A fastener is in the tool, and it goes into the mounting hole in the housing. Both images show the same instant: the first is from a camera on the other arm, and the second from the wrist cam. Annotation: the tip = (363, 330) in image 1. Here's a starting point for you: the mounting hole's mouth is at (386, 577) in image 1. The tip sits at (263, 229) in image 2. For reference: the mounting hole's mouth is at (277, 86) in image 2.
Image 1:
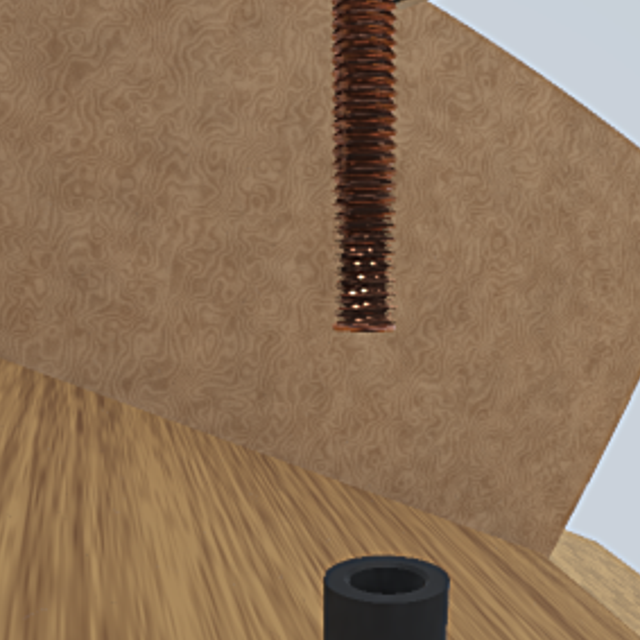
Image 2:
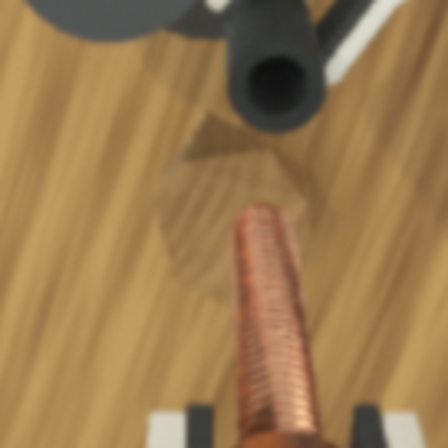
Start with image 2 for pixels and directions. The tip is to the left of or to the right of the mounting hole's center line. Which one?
Left
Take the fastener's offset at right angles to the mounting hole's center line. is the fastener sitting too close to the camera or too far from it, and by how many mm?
too far from the camera, 8 mm
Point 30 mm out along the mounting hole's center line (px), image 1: (391, 317)
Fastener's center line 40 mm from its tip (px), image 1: (363, 8)
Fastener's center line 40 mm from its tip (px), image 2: (278, 425)
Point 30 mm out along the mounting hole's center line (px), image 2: (289, 173)
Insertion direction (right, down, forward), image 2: [-0.03, -0.27, 0.96]
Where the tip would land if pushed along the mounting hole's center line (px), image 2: (256, 141)
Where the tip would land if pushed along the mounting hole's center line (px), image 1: (361, 551)
